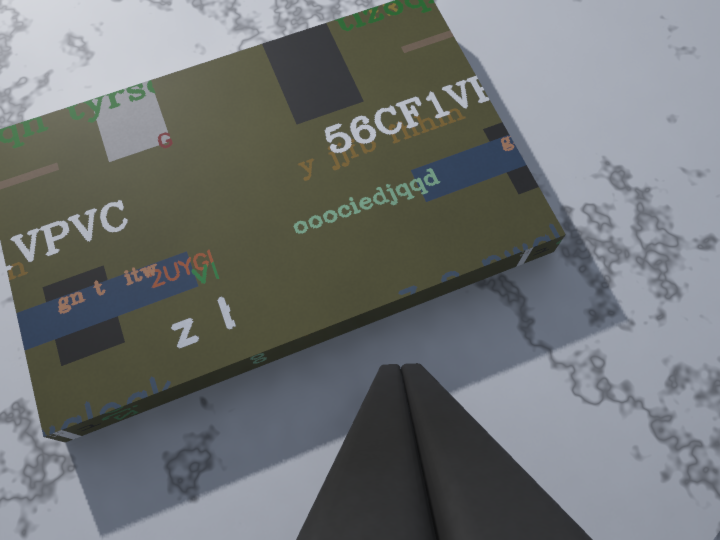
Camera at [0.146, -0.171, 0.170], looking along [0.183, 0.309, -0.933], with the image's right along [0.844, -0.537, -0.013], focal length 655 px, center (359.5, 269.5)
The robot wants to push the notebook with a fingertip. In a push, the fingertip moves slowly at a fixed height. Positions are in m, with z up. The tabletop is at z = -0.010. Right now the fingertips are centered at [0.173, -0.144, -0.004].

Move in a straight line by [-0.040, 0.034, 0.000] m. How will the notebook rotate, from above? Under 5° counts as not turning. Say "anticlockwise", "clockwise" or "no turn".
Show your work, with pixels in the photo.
The push goes from [400, 374] to [210, 348].
In the photo, it goes mostly left.
The center of mass is at [264, 193].
The push's line passes below the center of mass.
Pushing left, below the center of mass, turns it clockwise.
Answer: clockwise
